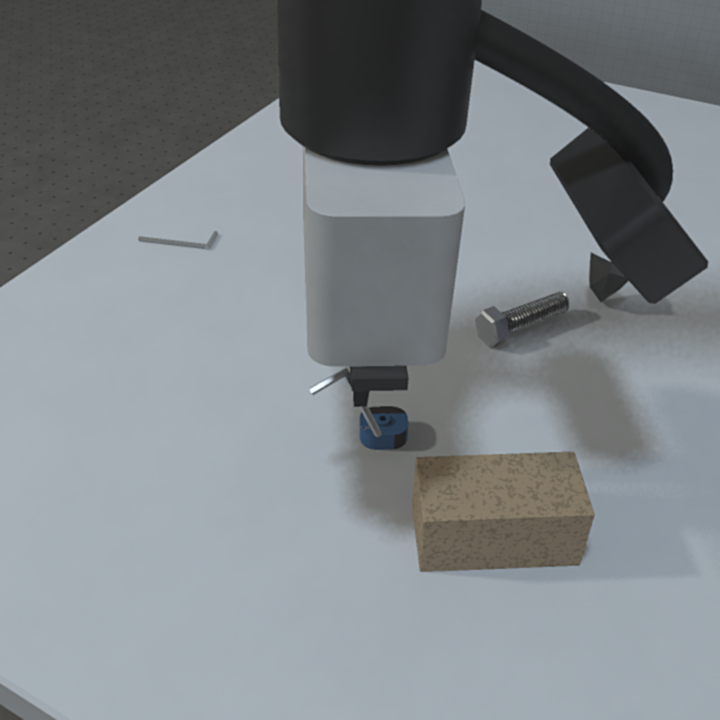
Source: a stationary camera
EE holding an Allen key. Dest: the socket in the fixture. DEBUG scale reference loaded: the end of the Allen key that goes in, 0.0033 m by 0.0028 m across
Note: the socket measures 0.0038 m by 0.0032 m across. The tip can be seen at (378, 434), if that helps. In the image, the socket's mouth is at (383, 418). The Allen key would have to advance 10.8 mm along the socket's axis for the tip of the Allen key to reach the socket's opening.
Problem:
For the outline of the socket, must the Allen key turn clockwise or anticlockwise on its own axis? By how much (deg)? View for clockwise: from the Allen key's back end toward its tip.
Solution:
Unclear from this view: probably between 30.0 deg clockwise and 17.0 deg anticlockwise. I'd look again from closer, or from another side.
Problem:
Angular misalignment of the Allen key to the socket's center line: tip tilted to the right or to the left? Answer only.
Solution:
right
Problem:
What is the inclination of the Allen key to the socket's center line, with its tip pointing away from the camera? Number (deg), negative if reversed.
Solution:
8.5
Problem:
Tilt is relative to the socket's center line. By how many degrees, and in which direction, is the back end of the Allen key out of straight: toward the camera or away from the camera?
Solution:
8.5°, toward the camera
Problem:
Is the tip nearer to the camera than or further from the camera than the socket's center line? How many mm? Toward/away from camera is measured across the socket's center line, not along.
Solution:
nearer, 20.7 mm
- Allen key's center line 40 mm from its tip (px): (348, 379)
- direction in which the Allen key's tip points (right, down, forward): [0.32, 0.62, 0.72]
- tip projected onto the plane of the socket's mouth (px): (378, 450)
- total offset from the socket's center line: 20.8 mm
